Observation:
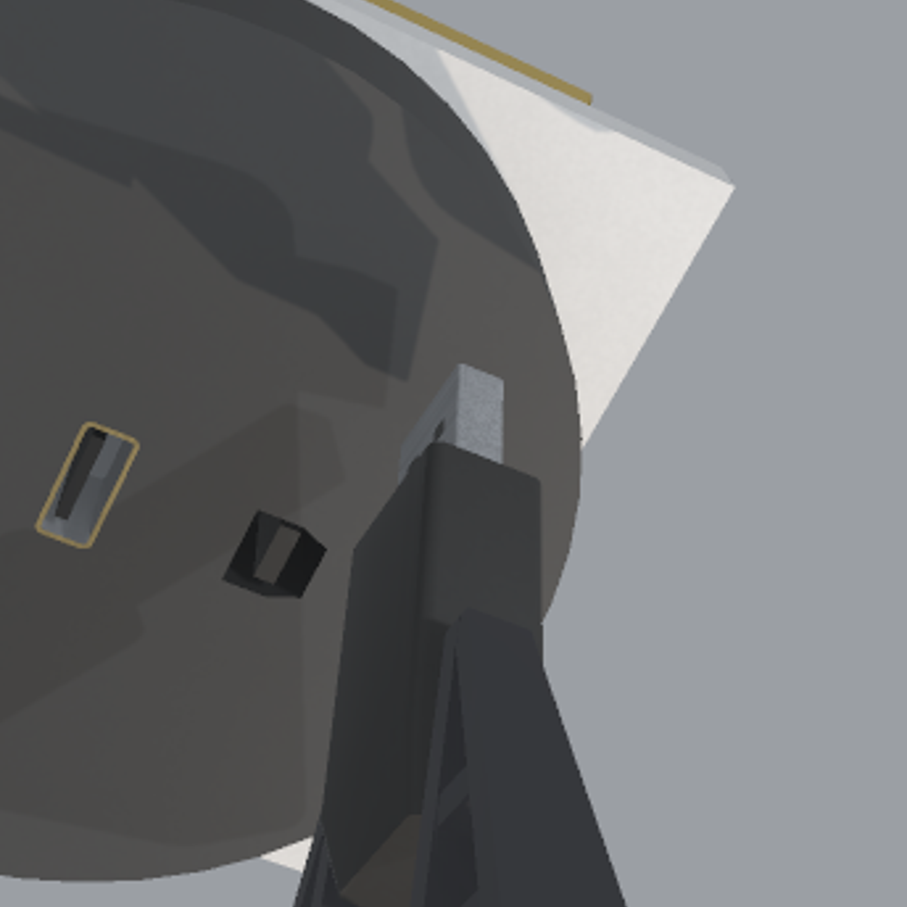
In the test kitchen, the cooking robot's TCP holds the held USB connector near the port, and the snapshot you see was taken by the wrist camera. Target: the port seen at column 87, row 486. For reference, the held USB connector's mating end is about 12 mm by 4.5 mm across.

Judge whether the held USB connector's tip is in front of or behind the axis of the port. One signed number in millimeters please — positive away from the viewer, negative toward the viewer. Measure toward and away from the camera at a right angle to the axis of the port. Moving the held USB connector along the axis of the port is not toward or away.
-14
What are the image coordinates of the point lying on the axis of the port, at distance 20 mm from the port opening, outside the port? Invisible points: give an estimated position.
(49, 614)
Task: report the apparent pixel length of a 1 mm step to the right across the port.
10.6
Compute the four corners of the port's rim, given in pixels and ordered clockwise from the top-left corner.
(88, 425), (135, 443), (85, 545), (39, 528)
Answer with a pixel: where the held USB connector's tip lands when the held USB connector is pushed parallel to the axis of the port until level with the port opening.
(446, 378)
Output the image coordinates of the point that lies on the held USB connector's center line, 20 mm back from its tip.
(440, 591)
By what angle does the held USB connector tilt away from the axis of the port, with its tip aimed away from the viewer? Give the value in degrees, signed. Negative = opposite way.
-16.7
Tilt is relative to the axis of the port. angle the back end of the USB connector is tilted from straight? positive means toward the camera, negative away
-16.7°
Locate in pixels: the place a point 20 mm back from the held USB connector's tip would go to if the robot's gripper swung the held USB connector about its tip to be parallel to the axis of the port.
(469, 537)
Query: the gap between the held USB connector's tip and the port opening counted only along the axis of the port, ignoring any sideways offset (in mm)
7
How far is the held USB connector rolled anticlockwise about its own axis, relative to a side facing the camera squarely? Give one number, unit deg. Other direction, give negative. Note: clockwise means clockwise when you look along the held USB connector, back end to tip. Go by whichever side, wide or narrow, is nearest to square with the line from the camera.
-24.3
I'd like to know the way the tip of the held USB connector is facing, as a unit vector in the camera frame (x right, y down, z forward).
[0.05, -0.57, 0.82]
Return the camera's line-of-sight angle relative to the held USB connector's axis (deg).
44.7
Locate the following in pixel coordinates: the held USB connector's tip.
(451, 412)
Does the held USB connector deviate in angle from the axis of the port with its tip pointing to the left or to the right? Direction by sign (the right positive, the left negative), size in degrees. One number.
+4.2
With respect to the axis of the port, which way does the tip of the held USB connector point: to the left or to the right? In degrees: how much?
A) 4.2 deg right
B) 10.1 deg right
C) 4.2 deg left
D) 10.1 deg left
A
